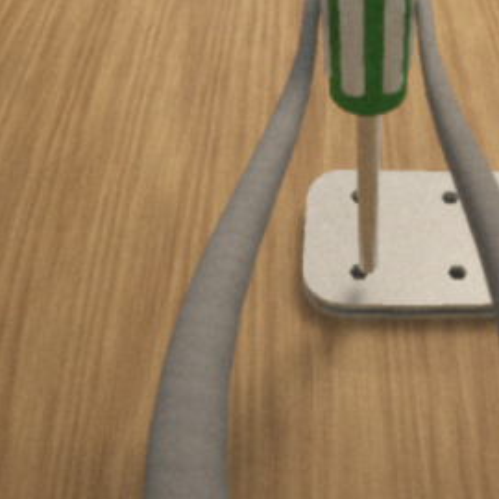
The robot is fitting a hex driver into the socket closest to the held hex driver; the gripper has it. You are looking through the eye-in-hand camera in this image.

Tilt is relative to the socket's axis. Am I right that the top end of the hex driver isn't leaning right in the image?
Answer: Yes
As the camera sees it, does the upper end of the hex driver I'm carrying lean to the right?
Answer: No
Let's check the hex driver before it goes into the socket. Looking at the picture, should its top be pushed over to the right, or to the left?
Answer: Right
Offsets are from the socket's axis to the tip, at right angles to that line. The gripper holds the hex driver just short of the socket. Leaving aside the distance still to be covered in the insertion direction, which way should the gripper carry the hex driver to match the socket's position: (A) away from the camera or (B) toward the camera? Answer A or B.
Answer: A
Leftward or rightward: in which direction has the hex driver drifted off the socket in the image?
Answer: Rightward
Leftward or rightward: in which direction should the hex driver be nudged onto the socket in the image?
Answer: Leftward
